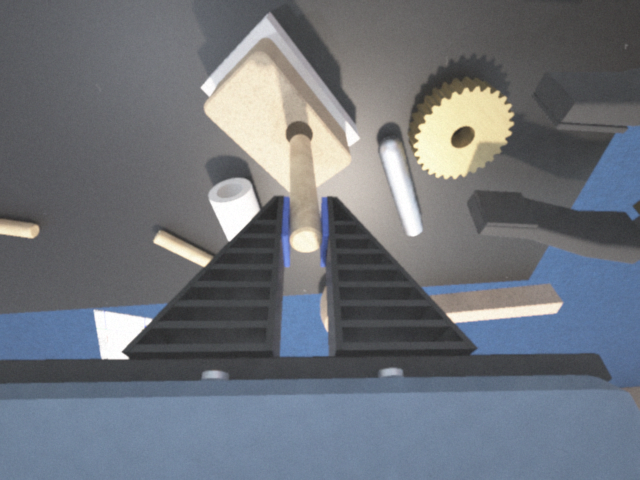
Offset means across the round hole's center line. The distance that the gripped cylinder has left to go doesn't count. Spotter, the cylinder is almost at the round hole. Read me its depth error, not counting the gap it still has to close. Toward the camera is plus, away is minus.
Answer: -4.3 mm
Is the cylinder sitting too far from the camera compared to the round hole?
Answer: Yes
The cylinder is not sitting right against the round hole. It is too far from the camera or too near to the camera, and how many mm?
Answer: Too far from the camera, by 4.3 mm.
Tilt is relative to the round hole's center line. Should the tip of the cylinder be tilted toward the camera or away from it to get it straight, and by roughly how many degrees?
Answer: Toward the camera, 2°
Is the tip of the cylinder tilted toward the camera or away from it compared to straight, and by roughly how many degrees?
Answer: Away from the camera, 2°
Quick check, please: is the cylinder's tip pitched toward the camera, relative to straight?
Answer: No
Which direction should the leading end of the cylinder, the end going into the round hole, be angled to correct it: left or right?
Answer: right
